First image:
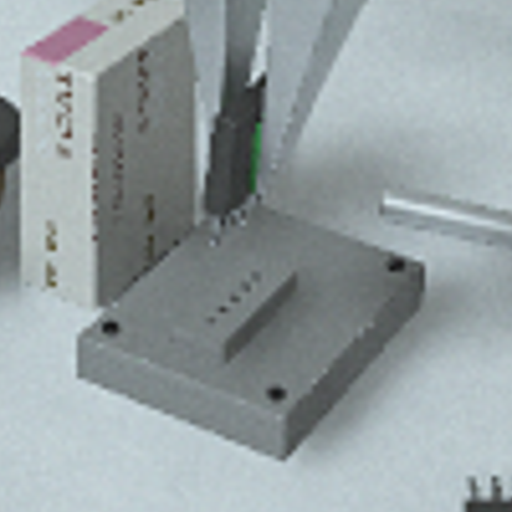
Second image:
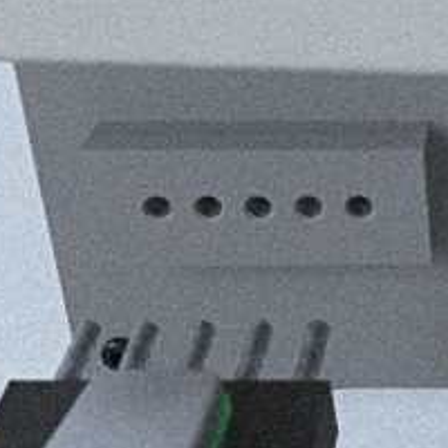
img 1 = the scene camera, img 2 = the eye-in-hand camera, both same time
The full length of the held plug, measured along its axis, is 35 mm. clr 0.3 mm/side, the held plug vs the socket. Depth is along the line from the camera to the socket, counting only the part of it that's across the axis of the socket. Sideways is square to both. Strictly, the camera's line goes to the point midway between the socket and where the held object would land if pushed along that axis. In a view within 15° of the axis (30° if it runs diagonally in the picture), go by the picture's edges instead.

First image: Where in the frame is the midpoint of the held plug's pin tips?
(237, 222)

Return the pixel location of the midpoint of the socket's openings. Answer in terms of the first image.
(235, 297)

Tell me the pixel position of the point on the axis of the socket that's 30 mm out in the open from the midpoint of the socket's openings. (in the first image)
(238, 185)

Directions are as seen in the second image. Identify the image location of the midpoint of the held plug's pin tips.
(204, 328)

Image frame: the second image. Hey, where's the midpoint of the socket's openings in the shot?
(259, 208)

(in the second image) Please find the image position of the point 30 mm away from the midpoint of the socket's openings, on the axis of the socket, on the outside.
(176, 397)

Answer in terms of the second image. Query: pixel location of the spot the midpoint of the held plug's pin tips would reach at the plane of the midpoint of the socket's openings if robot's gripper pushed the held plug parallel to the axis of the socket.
(257, 208)

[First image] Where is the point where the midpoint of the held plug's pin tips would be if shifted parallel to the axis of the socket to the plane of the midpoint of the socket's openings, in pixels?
(235, 297)

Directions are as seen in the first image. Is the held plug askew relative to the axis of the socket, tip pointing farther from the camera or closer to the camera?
Farther

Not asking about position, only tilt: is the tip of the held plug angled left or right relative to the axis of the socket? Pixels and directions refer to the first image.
Left

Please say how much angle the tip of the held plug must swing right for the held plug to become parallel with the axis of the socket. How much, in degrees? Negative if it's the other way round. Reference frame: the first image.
6

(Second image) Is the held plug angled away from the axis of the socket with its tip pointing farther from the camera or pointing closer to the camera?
Closer

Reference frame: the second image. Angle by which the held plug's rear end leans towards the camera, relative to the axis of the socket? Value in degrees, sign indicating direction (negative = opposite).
-6
